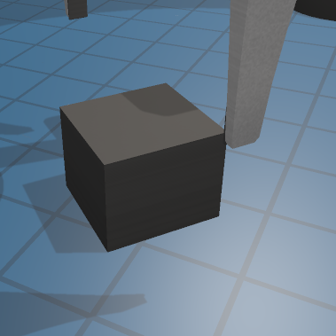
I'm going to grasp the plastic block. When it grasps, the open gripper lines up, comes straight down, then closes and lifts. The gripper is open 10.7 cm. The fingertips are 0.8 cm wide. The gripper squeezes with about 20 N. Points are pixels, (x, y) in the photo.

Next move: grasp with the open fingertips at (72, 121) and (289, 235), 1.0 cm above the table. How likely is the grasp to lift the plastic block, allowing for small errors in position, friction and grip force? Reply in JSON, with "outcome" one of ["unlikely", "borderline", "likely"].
{"outcome": "likely"}
